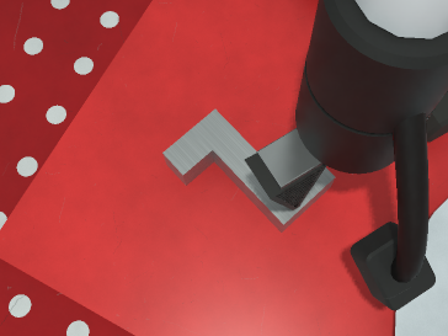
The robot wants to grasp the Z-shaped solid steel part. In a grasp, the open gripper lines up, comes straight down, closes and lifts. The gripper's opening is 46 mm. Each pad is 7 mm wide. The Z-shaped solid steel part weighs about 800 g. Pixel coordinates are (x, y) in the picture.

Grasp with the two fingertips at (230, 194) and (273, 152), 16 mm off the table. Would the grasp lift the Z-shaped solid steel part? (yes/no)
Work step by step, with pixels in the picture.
Way in: clear.
The fingers overlap it by 12 mm from their tips.
Width at the pads: 23 mm
Once gripped, the pads press on it head-on.
Weight: about 800 g
Center of mass: (248, 170), 4 mm horizontally from the middle of where it's gripped
The pads can hold that.
Answer: yes
